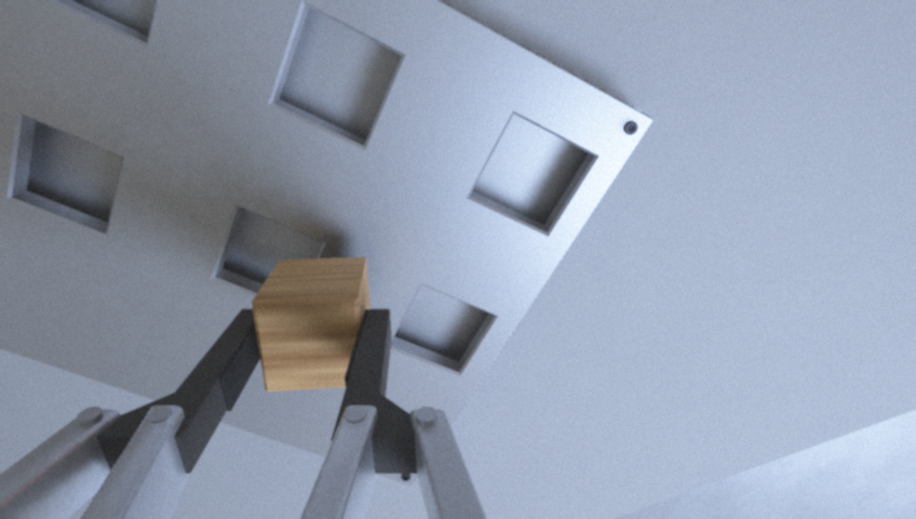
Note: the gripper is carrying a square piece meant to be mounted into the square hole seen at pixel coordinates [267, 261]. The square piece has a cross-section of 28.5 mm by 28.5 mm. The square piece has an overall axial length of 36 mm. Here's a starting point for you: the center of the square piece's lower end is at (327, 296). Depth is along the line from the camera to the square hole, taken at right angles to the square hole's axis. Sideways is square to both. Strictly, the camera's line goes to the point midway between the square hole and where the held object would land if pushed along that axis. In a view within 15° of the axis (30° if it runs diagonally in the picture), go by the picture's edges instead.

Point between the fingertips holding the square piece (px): (317, 324)
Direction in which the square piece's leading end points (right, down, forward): [-0.09, -0.34, 0.94]
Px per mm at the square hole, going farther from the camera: 2.4
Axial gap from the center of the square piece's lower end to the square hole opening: 12.2 mm
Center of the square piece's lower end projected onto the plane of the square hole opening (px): (334, 279)
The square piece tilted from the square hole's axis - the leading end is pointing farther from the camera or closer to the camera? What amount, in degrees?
9 degrees farther
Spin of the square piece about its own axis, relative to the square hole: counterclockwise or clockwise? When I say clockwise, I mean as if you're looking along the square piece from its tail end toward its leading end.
Counterclockwise
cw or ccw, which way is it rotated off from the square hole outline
ccw
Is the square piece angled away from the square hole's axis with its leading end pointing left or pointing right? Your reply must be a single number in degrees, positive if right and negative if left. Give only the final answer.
0
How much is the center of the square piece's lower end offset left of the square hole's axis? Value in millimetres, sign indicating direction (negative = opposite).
-23.8
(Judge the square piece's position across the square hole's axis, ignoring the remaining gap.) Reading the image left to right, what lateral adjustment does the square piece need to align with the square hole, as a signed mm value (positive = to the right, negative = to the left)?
-23.8 mm
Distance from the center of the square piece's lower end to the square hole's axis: 24.6 mm
